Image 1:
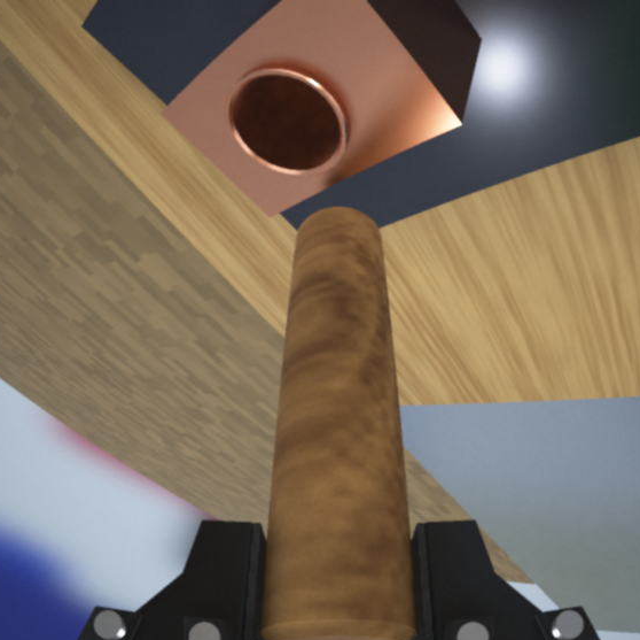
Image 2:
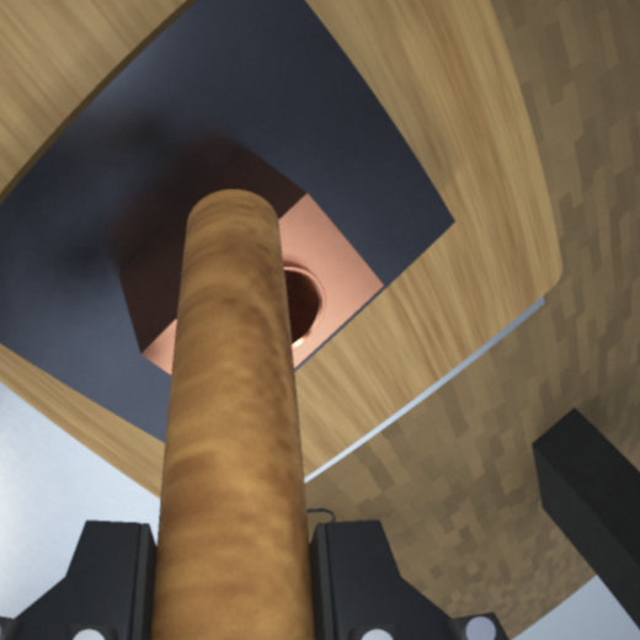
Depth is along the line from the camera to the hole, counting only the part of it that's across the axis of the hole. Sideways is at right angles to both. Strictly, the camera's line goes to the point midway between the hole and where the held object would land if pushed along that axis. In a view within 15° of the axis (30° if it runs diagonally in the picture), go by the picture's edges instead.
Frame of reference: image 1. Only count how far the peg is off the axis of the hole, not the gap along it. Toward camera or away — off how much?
25.3 mm away from the camera.
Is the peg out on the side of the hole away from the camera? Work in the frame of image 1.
Yes
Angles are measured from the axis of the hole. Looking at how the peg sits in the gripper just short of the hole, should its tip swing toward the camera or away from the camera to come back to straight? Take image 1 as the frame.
Its tip should swing 18° toward the camera.
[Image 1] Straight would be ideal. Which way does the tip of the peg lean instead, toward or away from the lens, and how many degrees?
Away from the lens, 18°
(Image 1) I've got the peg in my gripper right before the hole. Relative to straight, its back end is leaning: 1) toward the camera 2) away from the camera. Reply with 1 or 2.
1
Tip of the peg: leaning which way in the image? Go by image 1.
Left
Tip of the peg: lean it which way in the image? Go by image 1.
Right
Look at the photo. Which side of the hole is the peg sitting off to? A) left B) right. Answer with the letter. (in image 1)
B
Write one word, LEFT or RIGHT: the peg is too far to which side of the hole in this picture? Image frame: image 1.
RIGHT
